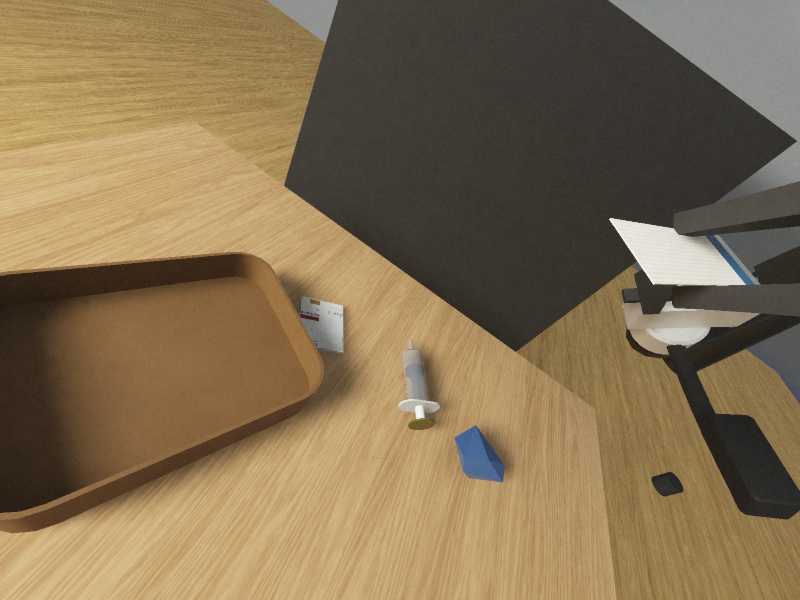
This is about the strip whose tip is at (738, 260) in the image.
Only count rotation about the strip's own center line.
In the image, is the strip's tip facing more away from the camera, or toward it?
away
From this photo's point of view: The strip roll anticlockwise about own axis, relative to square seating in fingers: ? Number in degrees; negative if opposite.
+31
